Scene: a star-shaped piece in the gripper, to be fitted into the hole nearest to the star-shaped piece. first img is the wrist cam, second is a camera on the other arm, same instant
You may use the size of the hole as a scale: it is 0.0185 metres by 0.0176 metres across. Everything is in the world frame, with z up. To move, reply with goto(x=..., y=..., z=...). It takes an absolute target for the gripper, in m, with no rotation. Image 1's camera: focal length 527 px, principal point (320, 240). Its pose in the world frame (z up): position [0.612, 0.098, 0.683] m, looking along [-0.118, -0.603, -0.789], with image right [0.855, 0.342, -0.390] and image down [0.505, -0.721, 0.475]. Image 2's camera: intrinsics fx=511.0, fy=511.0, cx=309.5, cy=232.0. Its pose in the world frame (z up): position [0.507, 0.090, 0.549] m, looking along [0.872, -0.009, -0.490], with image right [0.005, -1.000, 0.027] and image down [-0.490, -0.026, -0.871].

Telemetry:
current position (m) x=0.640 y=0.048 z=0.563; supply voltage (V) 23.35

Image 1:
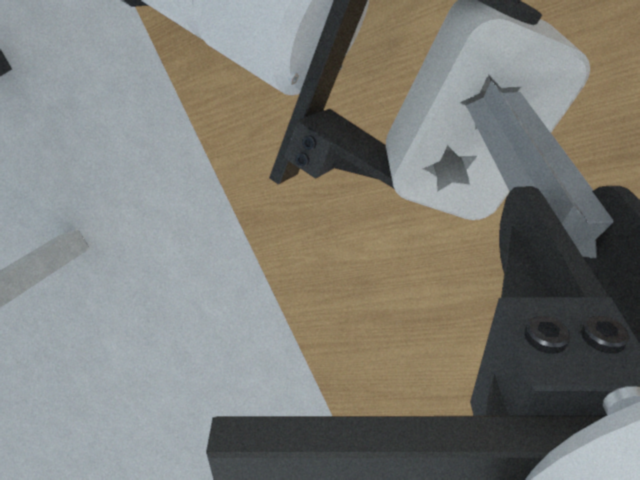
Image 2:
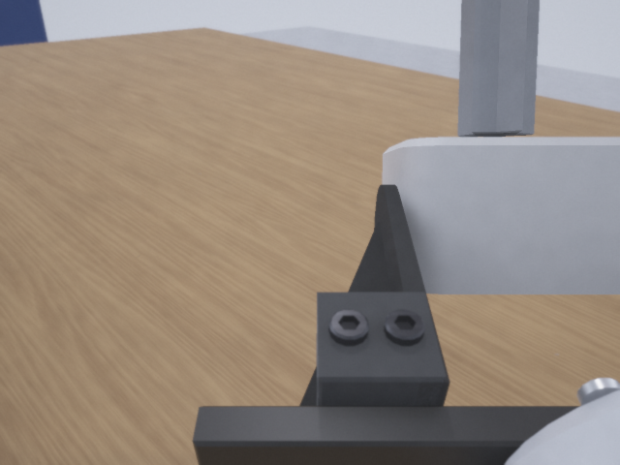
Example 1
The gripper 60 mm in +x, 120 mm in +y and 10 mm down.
goto(x=0.700, y=0.168, z=0.553)
